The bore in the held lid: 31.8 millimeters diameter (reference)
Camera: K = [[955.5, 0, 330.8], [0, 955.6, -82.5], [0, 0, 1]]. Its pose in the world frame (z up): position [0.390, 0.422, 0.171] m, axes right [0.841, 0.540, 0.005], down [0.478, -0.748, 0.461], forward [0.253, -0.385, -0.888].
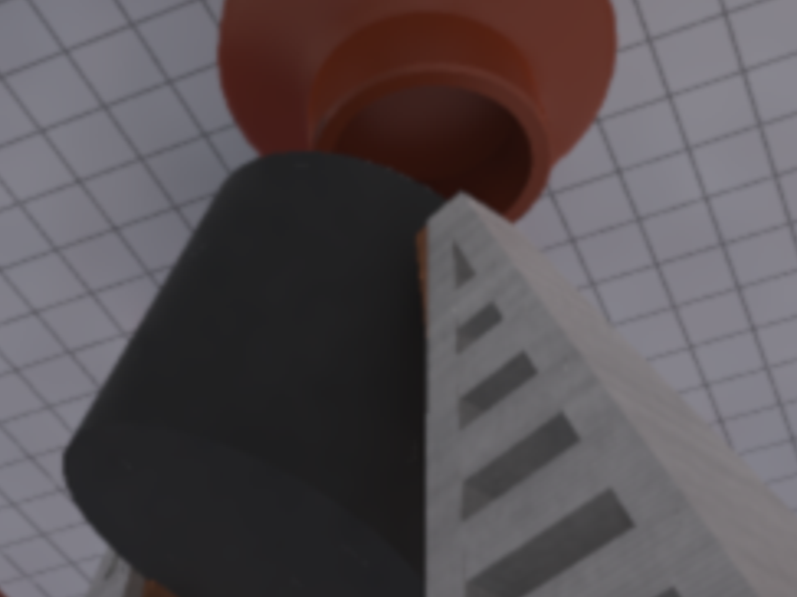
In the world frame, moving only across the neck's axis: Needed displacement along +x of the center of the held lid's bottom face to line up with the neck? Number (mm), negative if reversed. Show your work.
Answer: Move right ≈ 9.5 mm, along [0.78, 0.62, 0.00]
Move farther from the camera ≈ 1.5 mm, along [0.62, -0.78, 0.00]
x: 9.5 × 0.78 + 1.5 × 0.62 = 8.3 mm
=> +8.3
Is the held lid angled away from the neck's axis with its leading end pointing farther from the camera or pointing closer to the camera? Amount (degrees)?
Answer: Closer, 4°
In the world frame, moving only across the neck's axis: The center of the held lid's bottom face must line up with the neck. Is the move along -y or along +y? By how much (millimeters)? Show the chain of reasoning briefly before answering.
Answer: Move right ≈ 9.5 mm, along [0.78, 0.62, 0.00]
Move farther from the camera ≈ 1.5 mm, along [0.62, -0.78, 0.00]
y: 9.5 × 0.62 + 1.5 × -0.78 = 4.7 mm
=> +y, 4.7 mm
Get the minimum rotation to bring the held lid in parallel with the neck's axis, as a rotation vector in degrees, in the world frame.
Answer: [-16, 14, 0]
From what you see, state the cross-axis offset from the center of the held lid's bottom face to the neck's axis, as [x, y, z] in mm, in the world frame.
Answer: [8.4, 4.7, 0.0]
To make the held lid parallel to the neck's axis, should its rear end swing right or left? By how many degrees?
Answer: Right, 21°
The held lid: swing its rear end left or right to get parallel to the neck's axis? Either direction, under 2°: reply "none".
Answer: Right
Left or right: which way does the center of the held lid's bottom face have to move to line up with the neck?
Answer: Right
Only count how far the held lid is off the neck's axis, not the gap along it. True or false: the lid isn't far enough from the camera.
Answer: True
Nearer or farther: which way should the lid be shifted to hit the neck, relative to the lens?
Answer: Farther
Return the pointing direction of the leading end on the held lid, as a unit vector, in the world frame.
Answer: [0.24, 0.28, -0.93]
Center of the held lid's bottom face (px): (358, 268)
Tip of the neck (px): (431, 166)
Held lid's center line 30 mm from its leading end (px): (244, 552)
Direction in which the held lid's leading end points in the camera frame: [0.35, -0.52, 0.78]
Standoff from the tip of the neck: 16.7 mm
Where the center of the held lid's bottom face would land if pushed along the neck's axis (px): (354, 163)
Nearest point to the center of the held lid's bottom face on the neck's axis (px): (446, 272)
